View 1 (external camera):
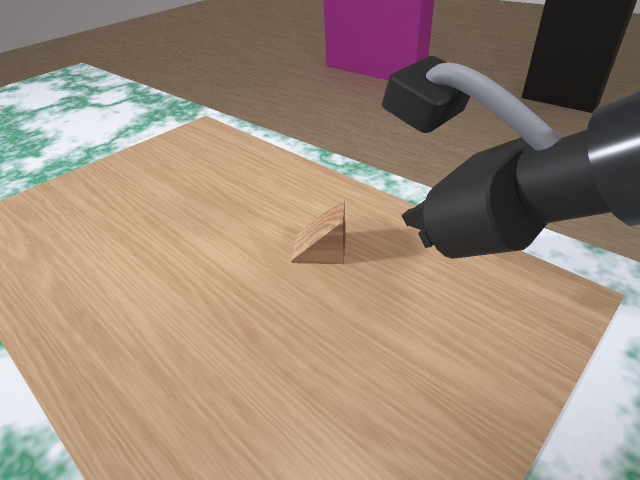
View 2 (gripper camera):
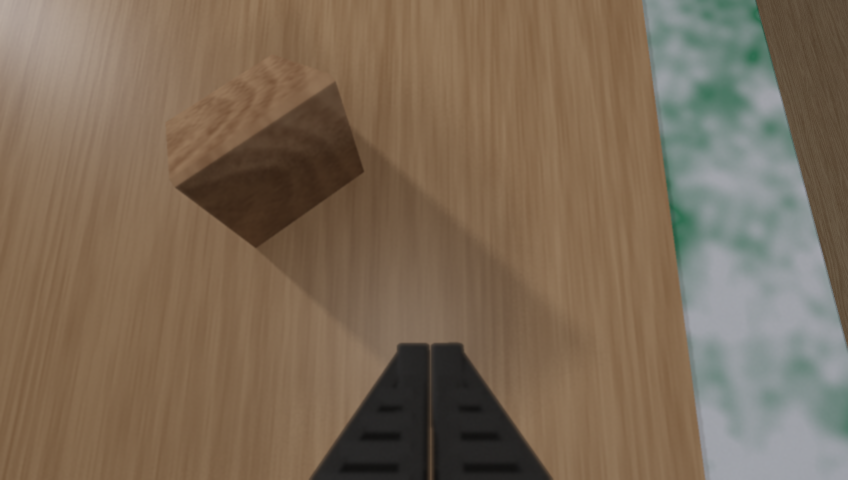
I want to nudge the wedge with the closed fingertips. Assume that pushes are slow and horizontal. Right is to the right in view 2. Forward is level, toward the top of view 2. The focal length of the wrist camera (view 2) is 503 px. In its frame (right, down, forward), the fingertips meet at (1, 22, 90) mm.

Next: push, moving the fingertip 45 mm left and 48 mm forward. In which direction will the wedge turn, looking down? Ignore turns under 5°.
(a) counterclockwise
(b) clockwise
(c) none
b

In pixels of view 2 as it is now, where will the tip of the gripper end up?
(208, 120)
